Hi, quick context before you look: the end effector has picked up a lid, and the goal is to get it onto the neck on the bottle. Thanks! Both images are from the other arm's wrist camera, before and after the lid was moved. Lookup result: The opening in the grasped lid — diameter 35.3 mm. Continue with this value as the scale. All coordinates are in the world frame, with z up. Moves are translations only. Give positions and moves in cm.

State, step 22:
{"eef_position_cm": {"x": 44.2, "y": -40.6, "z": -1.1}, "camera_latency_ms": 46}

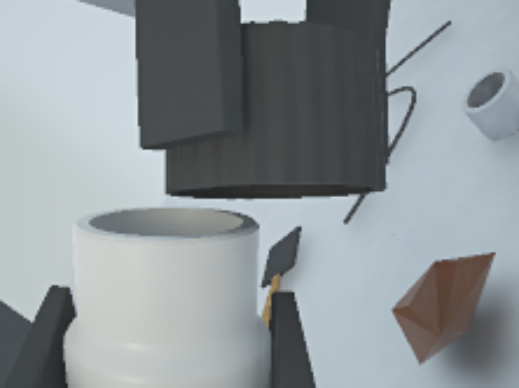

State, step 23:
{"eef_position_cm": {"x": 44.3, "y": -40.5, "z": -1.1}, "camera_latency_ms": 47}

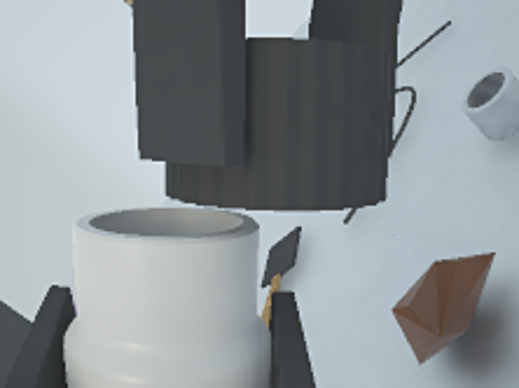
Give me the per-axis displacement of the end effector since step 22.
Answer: {"x": 0.1, "y": 0.1, "z": 0.0}
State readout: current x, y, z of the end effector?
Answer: {"x": 44.3, "y": -40.5, "z": -1.1}
